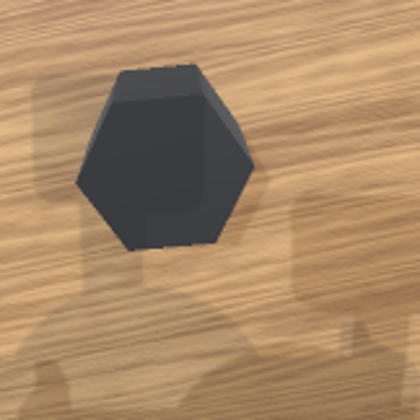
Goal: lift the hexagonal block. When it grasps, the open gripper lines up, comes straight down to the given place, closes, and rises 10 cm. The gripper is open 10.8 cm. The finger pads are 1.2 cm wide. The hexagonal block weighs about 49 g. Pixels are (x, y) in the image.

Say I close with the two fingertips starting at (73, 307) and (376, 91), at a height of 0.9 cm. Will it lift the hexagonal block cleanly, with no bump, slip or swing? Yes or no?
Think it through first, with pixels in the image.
Way in: clear.
The fingers overlap it by 3.5 cm from their tips.
They meet a corner or a slope.
That's too steep for friction to hold.
Answer: No
